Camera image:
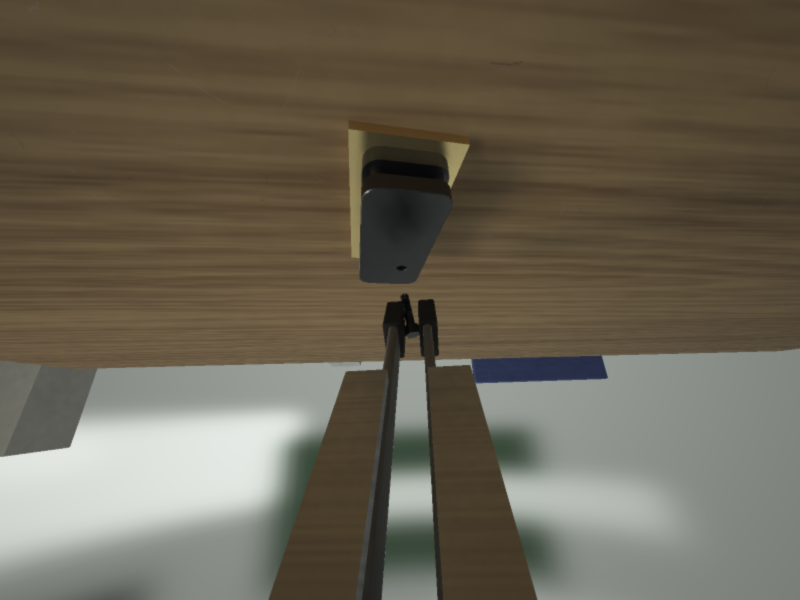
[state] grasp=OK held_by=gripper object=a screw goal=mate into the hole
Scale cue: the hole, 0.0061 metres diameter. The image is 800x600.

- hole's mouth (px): [401, 268]
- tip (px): [404, 295]
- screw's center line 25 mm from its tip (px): [413, 334]
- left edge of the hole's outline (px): [396, 268]
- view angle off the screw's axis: 57°
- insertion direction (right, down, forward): [-0.04, -0.94, 0.35]
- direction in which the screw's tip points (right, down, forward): [-0.19, -0.83, 0.53]
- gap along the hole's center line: 17.0 mm
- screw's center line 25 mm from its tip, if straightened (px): [405, 339]
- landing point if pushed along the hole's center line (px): [403, 268]
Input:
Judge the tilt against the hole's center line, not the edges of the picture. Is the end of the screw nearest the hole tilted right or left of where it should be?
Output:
left
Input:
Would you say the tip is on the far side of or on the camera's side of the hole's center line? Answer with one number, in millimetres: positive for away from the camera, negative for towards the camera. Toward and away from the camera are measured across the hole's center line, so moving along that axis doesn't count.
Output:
0.7
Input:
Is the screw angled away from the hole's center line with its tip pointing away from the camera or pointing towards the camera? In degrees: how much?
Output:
away, 12°
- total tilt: 15°
